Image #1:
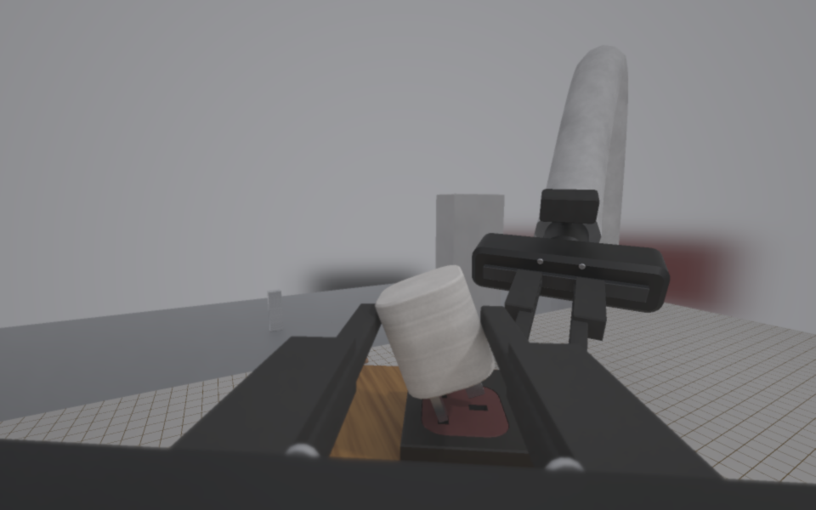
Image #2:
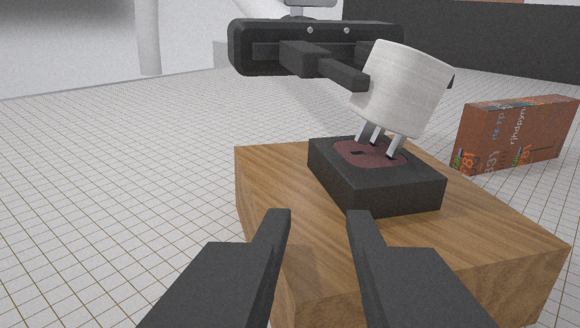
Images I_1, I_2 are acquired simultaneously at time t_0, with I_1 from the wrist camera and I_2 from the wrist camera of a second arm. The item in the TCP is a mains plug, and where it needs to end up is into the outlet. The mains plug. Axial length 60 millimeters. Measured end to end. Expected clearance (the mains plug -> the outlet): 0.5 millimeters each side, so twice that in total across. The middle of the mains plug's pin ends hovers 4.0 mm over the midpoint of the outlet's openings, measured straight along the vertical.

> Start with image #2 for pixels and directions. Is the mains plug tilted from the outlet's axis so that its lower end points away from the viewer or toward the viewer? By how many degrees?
11° toward

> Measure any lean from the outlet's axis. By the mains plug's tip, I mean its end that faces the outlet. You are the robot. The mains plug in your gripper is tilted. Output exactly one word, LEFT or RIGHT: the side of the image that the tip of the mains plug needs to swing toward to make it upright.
RIGHT

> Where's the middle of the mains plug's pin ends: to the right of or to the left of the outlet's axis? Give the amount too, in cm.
0.03 cm right
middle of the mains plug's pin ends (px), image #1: (461, 399)
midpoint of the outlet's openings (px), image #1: (462, 406)
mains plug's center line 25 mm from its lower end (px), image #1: (444, 352)
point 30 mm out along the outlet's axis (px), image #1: (463, 347)
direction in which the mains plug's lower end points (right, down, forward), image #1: [0.35, 0.93, 0.11]
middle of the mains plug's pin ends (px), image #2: (369, 146)
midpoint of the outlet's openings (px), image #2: (368, 151)
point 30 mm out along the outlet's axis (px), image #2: (375, 106)
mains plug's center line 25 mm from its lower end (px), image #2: (387, 109)
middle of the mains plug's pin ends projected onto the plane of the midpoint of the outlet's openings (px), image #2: (369, 151)
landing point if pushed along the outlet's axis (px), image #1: (461, 406)

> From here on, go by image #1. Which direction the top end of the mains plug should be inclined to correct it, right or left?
It should be inclined to the right.

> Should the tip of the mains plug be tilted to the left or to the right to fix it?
The tip should be tilted to the left.
